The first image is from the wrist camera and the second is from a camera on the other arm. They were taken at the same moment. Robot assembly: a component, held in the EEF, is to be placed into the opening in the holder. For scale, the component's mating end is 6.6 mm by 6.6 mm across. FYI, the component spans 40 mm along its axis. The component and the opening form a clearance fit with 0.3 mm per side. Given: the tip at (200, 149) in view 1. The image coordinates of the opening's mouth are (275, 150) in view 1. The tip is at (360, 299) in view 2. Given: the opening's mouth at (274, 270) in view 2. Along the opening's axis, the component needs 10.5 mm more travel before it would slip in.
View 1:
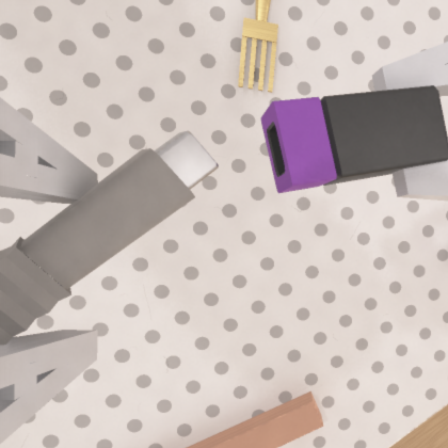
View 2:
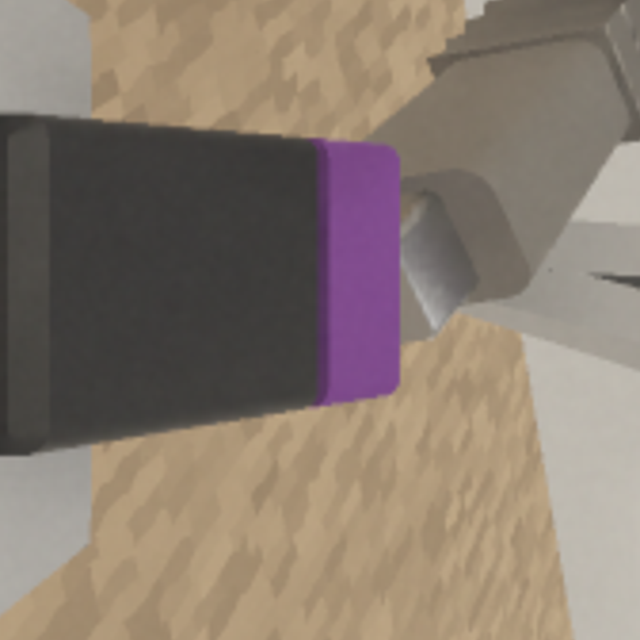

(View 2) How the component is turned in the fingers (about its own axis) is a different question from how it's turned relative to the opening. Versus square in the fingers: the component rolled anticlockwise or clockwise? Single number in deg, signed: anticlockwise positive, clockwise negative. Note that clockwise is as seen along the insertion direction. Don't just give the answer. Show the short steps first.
Across its tip, its midline runs from (334, 248) to (386, 349)
Square in the fingers, that would run from (344, 247) to (376, 350)
So it's rolled about 10° clockwise
Answer: -10

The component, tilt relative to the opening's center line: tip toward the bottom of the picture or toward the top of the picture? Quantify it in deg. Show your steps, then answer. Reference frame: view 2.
Tip at (360, 299)
30 mm back along its center line: (564, 70)
If it were straight, that would be at (578, 284)
The difference has a component of 212.5 px toward the top of the picture
At about 14.53 px/mm, that's 212.5 / 14.53 = 14.6 mm
Its back end leans asin(14.6 / 30) = 29° that way, so its tip points toward the bottom of the picture
Answer: down, 29°

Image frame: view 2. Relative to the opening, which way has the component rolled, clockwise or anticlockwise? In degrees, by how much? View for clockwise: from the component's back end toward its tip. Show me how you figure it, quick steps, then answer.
Across its tip, its midline runs from (334, 248) to (386, 349)
Matched to the opening, that would run from (345, 247) to (375, 350)
So it's rolled about 11° clockwise
Answer: clockwise, 11°

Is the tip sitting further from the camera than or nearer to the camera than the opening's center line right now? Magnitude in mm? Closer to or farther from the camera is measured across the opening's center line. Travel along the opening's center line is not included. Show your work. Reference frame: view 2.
View 2: tip at (360, 299), opening at (274, 270)
View 1: tip at (200, 149), opening at (275, 150)
Let g be the gap along the axis, d the offset away from view 2's camera, and s the offset downward in view 2
s ≈ 1.8 mm
In view 2 it looks 4.1 mm out along the axis: 0.48 g - 0.88 d + 0.01 s = 4.1
In view 1 it looks 10.6 mm out along the axis: 0.98 g + 0.2 d + 0.02 s = 10.6
Solving: g = 10.6 mm, d = 1.1 mm
Answer: further, 1.1 mm

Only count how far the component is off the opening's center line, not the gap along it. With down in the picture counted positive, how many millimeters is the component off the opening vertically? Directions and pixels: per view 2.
1.8 mm

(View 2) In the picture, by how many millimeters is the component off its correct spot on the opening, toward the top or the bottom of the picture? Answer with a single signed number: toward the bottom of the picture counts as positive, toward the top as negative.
+1.8 mm

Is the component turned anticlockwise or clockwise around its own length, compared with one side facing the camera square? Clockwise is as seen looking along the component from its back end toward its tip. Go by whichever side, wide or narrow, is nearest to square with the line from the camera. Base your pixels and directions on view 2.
anticlockwise
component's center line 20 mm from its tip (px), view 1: (81, 237)
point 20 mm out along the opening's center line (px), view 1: (131, 170)
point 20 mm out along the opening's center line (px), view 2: (458, 263)
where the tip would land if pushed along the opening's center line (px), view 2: (253, 306)
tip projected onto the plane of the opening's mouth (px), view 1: (271, 139)
